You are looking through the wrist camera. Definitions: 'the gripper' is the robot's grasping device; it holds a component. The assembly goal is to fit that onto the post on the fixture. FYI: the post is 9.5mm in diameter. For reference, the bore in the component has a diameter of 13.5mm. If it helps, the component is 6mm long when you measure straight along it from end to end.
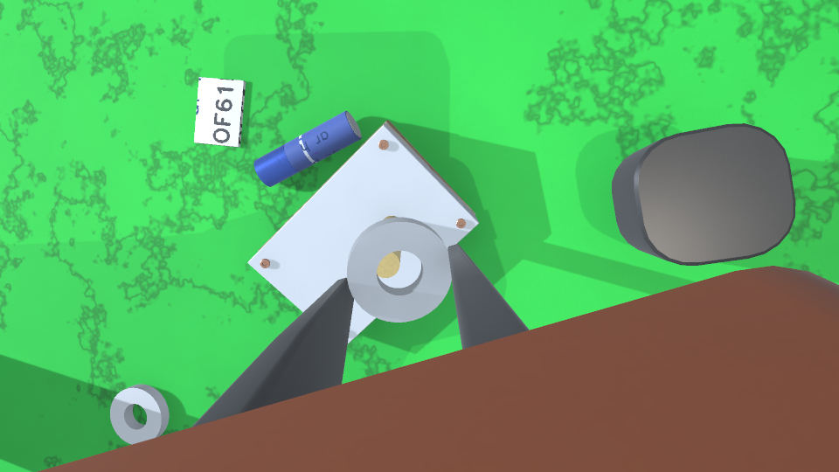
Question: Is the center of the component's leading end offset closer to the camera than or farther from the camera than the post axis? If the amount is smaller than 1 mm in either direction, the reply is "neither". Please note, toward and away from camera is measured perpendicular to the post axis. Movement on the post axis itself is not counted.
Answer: closer

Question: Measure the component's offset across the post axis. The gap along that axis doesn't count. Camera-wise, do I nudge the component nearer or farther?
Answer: farther

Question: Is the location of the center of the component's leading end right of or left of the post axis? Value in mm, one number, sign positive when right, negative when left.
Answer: 4

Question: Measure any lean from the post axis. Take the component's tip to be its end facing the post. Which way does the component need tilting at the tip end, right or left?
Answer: Right

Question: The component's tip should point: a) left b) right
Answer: b
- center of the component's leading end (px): (398, 266)
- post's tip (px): (385, 264)
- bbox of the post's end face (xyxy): [370, 250, 399, 277]
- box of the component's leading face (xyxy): [347, 217, 448, 313]
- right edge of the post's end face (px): (399, 266)
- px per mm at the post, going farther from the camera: 2.9
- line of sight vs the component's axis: 18°
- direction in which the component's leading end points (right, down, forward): [-0.12, -0.25, 0.96]
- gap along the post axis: 16 mm
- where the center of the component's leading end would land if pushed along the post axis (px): (400, 250)
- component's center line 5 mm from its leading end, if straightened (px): (398, 272)
